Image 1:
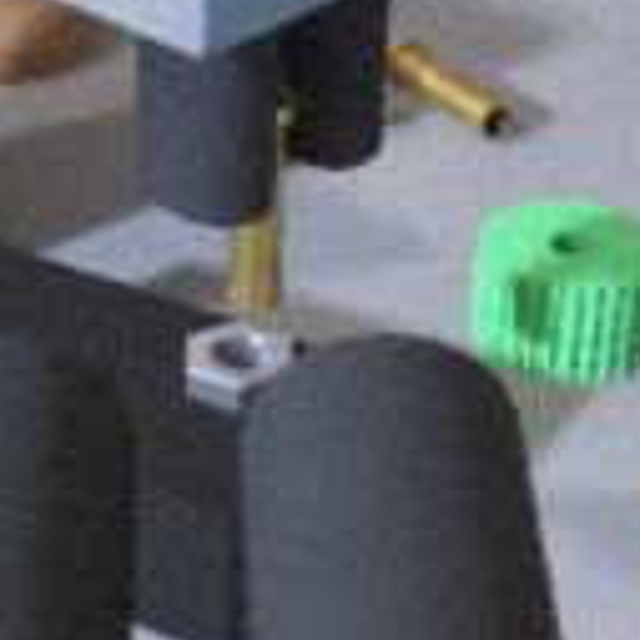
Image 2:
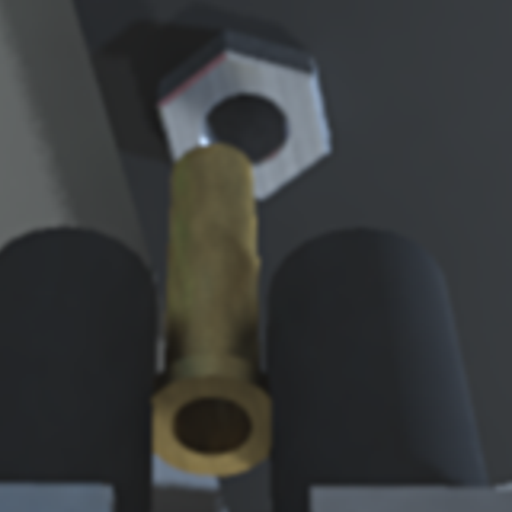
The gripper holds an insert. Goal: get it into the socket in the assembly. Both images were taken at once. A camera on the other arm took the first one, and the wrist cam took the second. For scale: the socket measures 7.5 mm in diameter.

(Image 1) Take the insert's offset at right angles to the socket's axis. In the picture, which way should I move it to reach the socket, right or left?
left
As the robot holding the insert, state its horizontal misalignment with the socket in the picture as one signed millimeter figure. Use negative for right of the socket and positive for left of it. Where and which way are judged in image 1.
-1.7 mm
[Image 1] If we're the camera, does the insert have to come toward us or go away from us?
toward us
